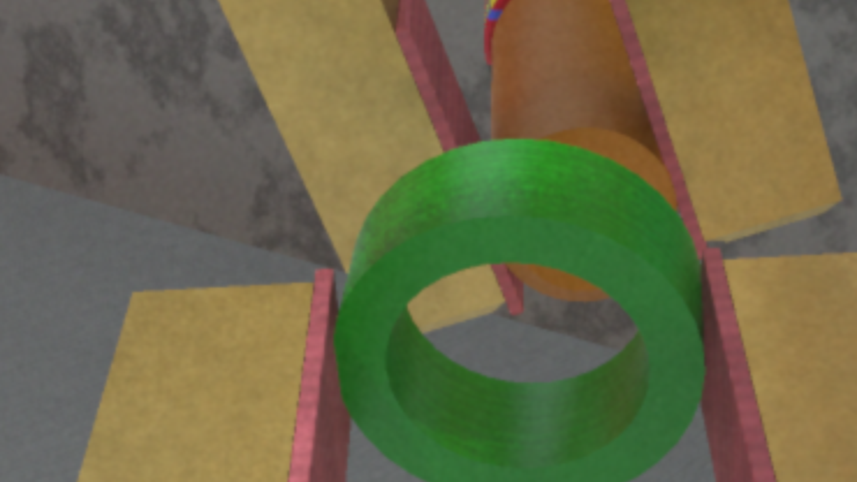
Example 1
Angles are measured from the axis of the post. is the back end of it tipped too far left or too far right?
left
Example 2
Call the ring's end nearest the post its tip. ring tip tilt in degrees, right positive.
5
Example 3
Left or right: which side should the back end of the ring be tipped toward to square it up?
Right
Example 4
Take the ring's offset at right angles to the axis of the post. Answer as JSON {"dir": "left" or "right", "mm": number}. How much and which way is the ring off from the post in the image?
{"dir": "left", "mm": 5}
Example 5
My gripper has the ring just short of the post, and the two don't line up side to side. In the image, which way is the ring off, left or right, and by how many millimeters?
Left, 5 mm
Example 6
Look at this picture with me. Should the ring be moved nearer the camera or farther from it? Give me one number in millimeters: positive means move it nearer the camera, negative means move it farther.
-6 mm
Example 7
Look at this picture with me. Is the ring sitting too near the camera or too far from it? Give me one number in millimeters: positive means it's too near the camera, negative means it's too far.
+6 mm
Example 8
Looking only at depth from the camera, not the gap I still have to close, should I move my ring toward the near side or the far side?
Toward the far side.
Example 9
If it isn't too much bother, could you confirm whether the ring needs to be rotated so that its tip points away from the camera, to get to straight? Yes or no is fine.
Yes
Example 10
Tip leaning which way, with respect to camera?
Toward the camera.
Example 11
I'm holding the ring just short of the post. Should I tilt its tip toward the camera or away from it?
Away from the camera.
